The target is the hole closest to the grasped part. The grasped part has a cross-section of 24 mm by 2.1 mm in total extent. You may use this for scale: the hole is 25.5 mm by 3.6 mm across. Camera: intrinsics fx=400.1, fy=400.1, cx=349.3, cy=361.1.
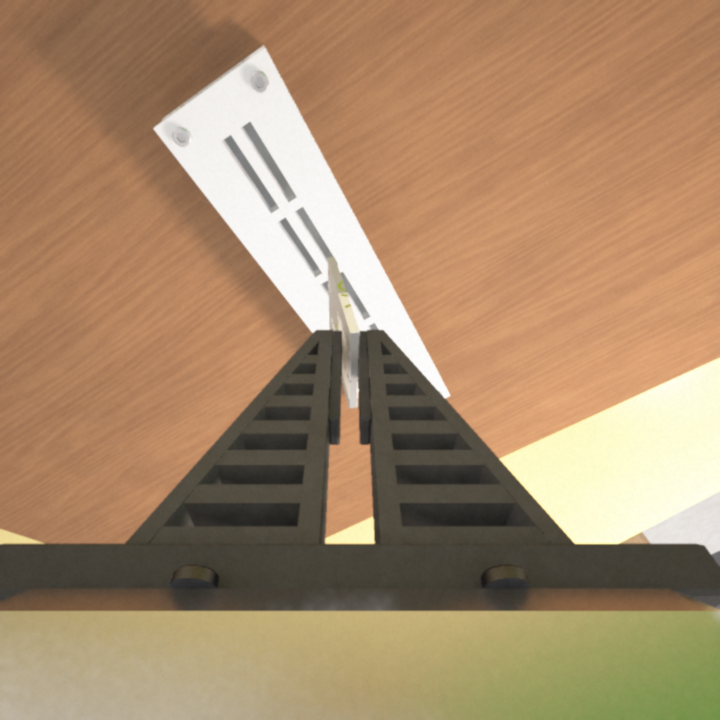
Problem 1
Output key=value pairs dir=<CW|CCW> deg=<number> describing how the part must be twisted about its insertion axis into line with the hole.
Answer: dir=CCW deg=28
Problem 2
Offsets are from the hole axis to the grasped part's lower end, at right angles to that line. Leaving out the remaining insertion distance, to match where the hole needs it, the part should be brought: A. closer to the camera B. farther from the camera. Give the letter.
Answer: B
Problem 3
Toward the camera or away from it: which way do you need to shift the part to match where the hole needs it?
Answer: Away
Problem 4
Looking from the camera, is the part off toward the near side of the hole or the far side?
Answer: Near side
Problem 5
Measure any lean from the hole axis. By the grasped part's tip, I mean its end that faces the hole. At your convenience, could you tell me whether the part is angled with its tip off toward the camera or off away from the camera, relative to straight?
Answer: Toward
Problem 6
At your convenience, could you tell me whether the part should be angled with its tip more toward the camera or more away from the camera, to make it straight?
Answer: Away
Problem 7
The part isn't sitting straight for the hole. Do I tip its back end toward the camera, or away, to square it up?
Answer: Toward
